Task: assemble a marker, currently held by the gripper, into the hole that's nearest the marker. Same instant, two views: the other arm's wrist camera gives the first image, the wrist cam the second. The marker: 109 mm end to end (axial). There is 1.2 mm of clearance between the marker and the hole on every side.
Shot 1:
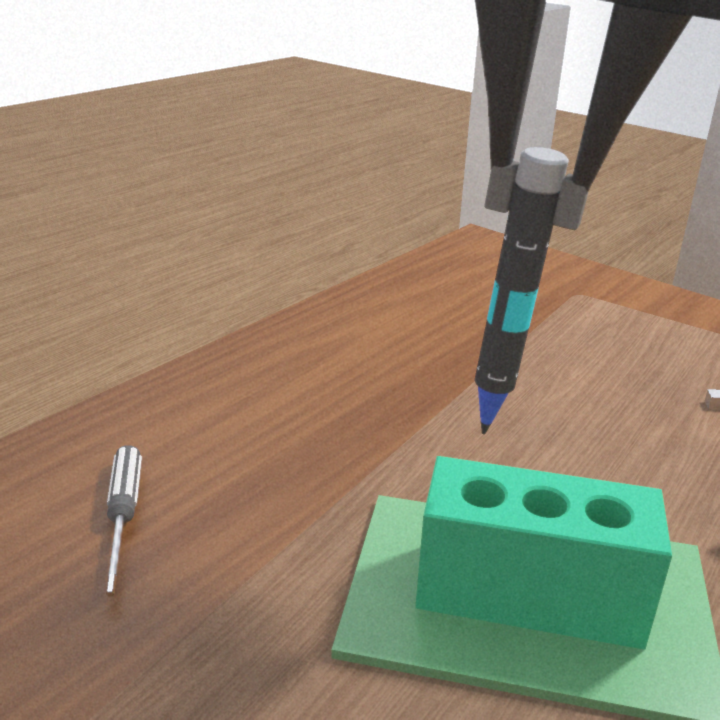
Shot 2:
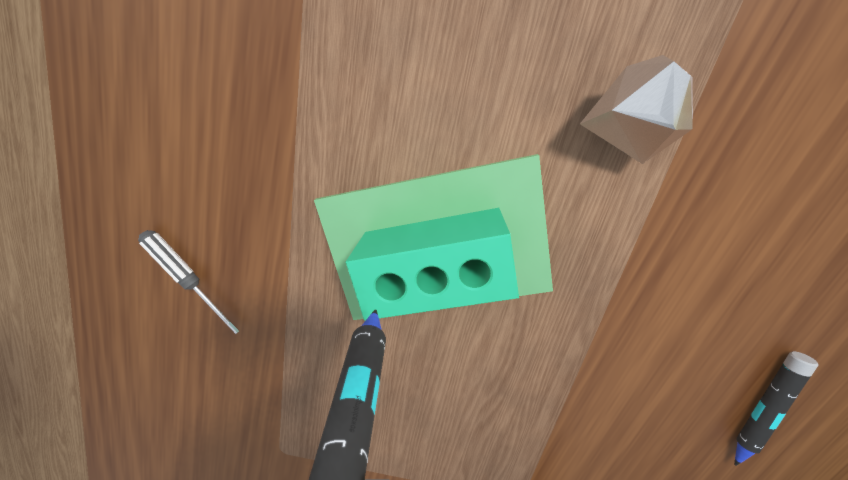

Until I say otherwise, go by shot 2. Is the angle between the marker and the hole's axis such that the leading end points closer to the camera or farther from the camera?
farther

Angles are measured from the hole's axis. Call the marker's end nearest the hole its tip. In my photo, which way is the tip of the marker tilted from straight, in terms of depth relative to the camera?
Away from the camera

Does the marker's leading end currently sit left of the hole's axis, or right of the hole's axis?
left

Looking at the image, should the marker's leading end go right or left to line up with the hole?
right
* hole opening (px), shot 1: (483, 491)
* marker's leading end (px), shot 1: (483, 433)
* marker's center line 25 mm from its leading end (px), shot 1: (495, 378)
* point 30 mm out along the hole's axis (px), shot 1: (491, 428)
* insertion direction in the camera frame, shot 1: [-0.03, 0.87, 0.50]
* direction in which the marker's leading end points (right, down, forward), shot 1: [-0.10, 0.85, 0.52]
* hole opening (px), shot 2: (390, 288)
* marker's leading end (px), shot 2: (375, 310)
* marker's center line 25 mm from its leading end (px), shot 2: (368, 341)
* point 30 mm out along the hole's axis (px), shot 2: (380, 317)
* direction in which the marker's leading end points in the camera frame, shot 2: [0.00, -0.36, 0.93]
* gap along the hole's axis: 26.1 mm
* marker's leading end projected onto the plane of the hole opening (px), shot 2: (384, 285)
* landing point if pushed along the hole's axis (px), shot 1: (476, 487)
